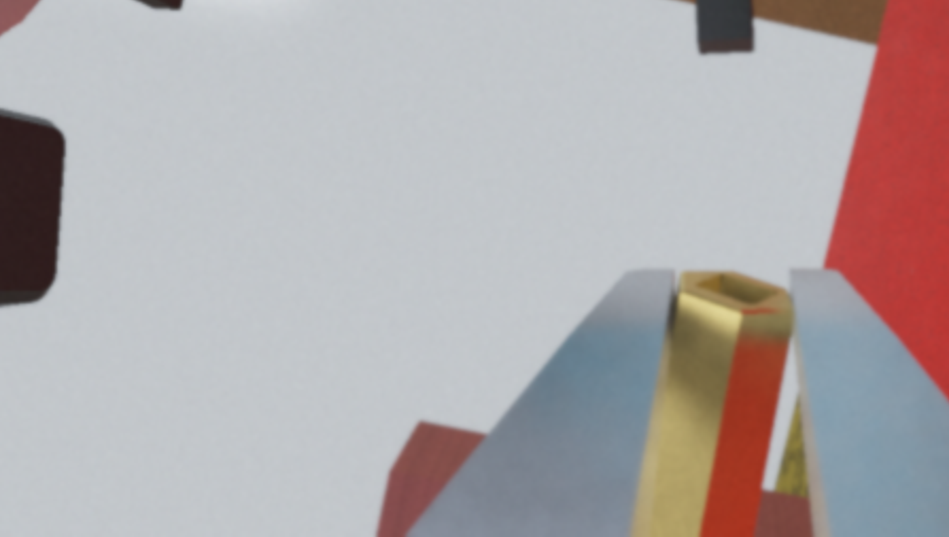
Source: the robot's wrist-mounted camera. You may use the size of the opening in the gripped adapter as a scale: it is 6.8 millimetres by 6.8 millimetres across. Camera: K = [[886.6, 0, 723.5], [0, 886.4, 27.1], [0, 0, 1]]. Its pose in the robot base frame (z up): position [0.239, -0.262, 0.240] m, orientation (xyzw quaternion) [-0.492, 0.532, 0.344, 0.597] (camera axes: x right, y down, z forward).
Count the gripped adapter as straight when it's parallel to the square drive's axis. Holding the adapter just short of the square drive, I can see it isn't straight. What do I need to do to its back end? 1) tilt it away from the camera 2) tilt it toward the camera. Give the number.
2
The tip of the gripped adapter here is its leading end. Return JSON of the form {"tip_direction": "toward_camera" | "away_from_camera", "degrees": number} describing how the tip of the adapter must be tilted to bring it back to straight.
{"tip_direction": "away_from_camera", "degrees": 17}
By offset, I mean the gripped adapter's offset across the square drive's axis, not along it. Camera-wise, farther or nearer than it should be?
Nearer
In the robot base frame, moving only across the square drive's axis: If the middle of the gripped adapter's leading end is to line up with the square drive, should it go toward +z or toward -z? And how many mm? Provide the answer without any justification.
-z, 0.2 mm
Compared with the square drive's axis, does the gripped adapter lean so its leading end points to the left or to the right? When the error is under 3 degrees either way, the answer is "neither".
Right
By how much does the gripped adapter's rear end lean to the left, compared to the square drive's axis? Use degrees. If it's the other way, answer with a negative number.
13
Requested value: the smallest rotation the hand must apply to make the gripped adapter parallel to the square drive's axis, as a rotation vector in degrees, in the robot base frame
[-4, -11, 17]
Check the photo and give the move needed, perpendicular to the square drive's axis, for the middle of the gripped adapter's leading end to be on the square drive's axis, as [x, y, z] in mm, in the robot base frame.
[0.1, 1.8, -0.2]
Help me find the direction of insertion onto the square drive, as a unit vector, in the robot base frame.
[0.97, 0.00, 0.24]
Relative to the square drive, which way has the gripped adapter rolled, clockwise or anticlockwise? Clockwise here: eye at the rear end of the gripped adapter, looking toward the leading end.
Anticlockwise
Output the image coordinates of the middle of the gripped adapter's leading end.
(736, 288)
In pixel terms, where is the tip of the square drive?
(726, 46)
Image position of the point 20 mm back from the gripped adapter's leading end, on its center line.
(699, 481)
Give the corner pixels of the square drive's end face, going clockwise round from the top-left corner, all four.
(696, 40), (754, 37), (754, 52), (699, 55)
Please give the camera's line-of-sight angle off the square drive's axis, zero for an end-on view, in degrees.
75 degrees
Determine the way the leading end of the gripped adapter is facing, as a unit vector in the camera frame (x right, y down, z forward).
[0.19, -0.98, -0.01]
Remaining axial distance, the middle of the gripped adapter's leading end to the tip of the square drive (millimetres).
25.9 mm
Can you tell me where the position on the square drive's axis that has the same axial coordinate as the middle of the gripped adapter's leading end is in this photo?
(736, 288)
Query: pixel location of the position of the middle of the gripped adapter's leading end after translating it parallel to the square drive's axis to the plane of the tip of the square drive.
(725, 42)
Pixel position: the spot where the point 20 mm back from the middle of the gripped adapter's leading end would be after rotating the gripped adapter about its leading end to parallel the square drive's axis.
(746, 507)
